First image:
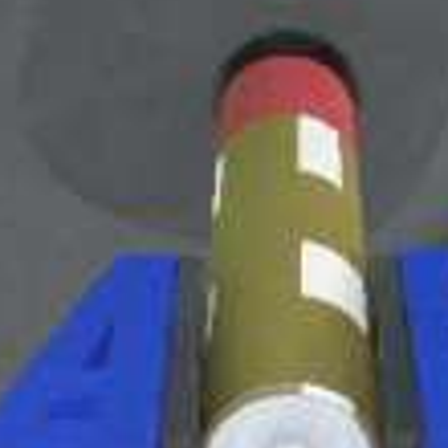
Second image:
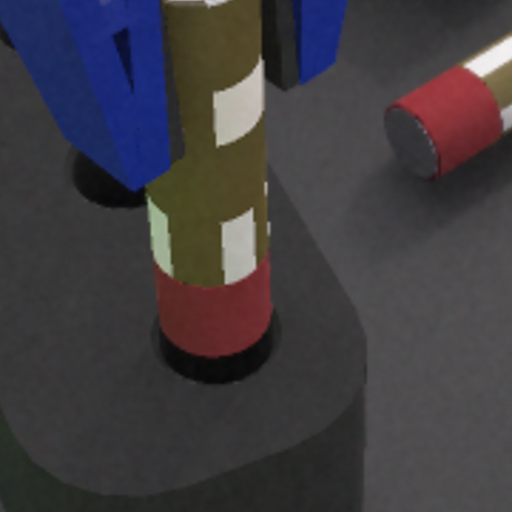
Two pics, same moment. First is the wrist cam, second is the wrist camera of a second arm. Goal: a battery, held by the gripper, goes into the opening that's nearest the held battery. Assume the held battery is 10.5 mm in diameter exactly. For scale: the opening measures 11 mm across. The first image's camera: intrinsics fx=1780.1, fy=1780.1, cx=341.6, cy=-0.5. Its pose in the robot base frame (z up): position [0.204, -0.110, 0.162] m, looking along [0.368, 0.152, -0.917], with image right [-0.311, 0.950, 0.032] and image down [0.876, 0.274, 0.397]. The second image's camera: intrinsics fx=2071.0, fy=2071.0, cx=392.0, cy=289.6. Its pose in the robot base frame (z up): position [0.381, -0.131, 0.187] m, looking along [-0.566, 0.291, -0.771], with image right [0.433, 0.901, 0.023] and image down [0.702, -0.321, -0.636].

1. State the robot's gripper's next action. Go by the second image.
It's lined up and straight, so guide it straight in.
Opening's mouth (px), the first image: (286, 97)
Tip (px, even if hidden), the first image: (286, 113)
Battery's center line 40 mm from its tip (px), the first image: (288, 421)
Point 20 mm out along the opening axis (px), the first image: (287, 223)
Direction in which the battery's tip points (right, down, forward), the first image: [-0.03, -0.40, 0.92]
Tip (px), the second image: (215, 314)
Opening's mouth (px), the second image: (216, 333)
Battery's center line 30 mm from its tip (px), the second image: (199, 87)
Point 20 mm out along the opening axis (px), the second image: (206, 191)
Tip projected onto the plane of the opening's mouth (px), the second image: (216, 333)
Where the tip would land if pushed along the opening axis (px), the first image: (286, 97)
